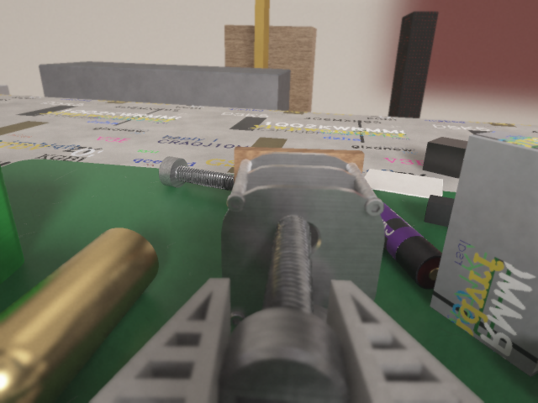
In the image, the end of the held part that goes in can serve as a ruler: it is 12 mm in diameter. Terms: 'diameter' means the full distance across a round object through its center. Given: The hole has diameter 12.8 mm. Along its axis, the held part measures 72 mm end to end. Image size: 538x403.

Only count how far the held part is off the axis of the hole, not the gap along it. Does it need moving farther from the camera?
Yes.

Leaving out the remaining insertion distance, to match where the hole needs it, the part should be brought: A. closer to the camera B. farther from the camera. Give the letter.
B

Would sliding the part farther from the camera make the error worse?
No

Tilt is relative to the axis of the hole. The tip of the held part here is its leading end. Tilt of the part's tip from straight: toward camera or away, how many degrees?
Away, 3.2°

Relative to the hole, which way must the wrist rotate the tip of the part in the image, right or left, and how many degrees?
Left, 3.3 degrees

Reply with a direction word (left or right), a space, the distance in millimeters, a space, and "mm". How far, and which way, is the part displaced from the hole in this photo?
left 2.3 mm
